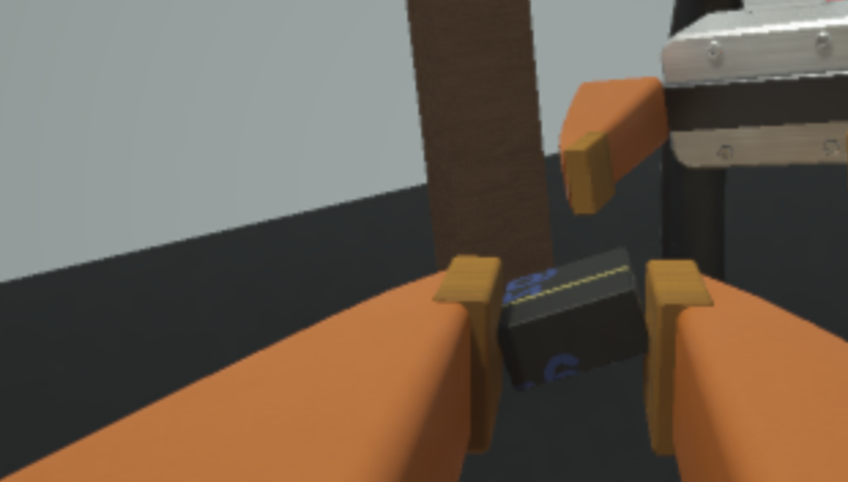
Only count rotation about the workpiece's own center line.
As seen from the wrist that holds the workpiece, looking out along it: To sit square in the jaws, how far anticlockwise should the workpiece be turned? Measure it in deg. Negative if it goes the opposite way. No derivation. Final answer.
-19
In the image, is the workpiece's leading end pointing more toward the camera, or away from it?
Away
